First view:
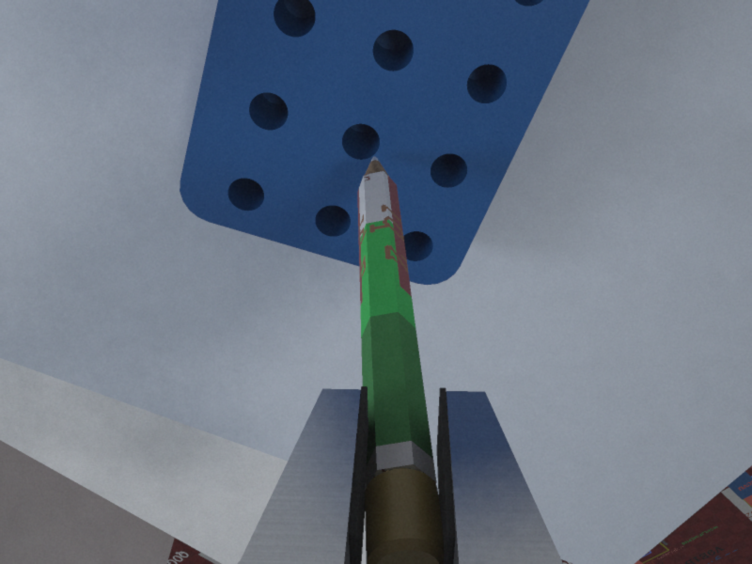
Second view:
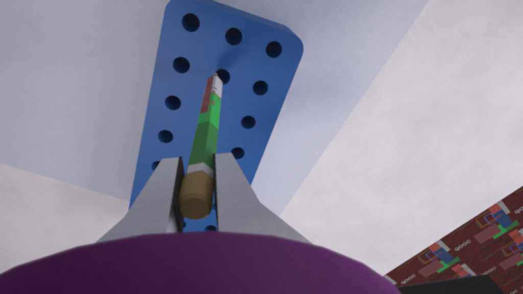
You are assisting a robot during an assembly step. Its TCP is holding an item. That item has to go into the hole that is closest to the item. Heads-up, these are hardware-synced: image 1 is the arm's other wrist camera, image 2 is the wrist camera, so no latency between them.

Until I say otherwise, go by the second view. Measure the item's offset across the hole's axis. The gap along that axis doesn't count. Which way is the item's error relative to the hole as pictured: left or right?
Left

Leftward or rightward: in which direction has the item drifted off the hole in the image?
Leftward

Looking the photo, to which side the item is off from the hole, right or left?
Left

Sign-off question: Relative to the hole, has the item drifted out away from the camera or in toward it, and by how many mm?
In toward the camera, 3.2 mm

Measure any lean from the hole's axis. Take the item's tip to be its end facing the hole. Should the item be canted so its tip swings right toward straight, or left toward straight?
Left

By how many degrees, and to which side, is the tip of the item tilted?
2° to the right

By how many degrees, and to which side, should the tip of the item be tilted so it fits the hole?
2° to the left
